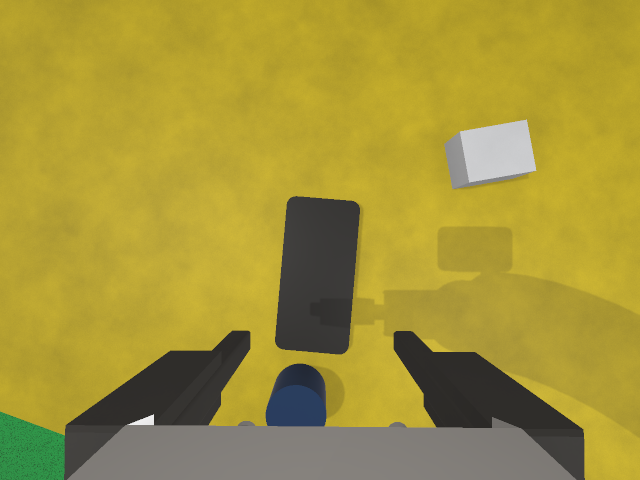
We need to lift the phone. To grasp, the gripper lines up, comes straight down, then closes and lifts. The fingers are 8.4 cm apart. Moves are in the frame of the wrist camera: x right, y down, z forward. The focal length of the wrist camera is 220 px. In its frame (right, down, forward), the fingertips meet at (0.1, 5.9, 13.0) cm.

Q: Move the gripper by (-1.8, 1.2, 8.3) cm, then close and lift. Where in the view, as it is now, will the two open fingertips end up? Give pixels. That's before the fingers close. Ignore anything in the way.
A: (259, 314) and (346, 314)

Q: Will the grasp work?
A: No.

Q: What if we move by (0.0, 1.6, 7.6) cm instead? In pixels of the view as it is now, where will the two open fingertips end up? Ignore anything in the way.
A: (276, 321) and (366, 321)

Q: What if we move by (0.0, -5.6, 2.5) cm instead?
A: (261, 244) and (381, 244)

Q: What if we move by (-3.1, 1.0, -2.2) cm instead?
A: (172, 381) and (344, 383)

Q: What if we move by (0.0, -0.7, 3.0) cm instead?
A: (263, 311) and (379, 312)

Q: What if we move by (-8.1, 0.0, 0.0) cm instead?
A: (113, 340) and (255, 341)

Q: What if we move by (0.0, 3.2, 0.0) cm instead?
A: (250, 395) and (393, 396)

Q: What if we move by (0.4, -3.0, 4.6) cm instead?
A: (273, 277) and (379, 277)

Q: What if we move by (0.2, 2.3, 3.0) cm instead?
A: (266, 353) and (382, 354)
